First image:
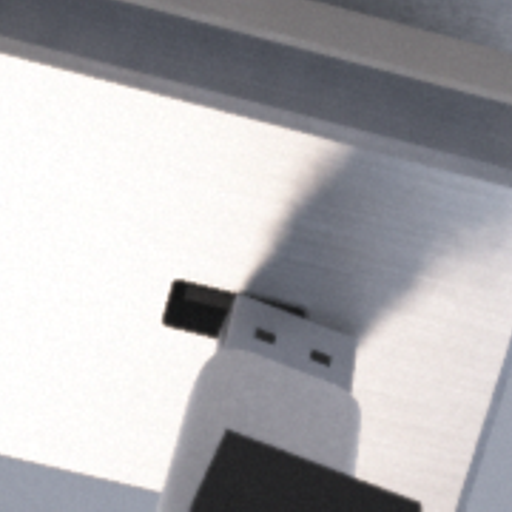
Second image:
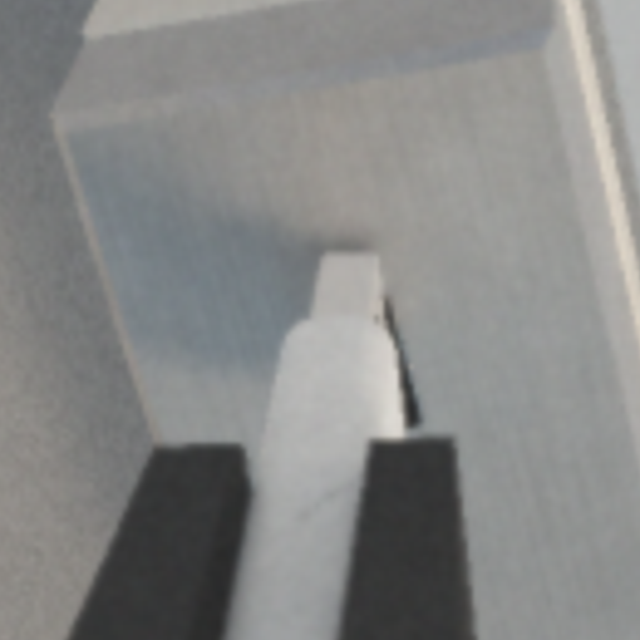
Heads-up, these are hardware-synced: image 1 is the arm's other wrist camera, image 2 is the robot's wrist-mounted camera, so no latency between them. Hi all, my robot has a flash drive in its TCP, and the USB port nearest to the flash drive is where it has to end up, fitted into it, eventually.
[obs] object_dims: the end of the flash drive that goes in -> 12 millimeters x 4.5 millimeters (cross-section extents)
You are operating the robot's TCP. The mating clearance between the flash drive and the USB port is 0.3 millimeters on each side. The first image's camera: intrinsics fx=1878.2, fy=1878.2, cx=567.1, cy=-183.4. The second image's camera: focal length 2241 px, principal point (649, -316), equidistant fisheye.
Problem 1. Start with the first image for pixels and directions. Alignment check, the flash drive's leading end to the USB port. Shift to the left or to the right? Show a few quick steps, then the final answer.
Tip at (289, 336), USB port at (233, 317)
Gap along the axis ≈ 1.0 mm
Pushed straight in, it lands at (290, 330)
Its miss has a component of 58.6 px to the right
Scale that way ≈ 10.96 px/mm
Offset = 58.6 / 10.96 = 5.3 mm
Final answer: Left
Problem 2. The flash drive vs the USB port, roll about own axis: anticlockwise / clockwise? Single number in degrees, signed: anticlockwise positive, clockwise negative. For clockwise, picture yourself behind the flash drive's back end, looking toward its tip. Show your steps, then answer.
Across its tip, its midline runs from (228, 312) to (350, 359)
Matched to the USB port, that would run from (225, 320) to (353, 351)
So it's rolled about 8° clockwise
Final answer: -8
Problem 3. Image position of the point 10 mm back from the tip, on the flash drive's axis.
(277, 394)
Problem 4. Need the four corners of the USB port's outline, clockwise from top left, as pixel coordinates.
(172, 276), (307, 309), (293, 358), (158, 325)
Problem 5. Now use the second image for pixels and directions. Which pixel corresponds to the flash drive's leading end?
(357, 317)
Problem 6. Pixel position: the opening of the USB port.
(375, 366)
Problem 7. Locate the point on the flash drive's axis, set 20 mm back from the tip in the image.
(337, 453)
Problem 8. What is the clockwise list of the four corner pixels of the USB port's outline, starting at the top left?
(326, 306), (387, 295), (423, 425), (363, 435)
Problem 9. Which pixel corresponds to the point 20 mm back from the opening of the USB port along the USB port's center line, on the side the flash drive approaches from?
(358, 504)
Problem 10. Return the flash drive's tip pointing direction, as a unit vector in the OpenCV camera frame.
[-0.04, -0.23, 0.97]
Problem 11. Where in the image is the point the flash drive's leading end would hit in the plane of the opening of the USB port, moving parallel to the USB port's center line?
(357, 311)
